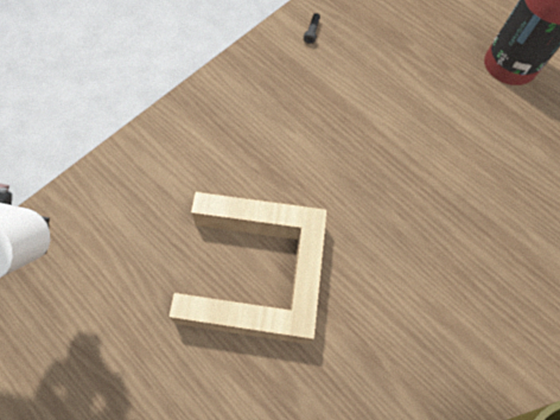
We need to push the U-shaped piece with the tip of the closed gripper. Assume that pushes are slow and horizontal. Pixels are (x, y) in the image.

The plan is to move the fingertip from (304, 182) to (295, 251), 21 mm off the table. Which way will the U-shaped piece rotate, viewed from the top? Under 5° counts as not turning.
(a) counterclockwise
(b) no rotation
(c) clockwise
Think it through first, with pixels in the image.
In the image, it goes mostly down.
The center of mass is at (264, 268).
The push's line passes right of the center of mass.
Pushing down, right of the center of mass, turns it clockwise.
Answer: c
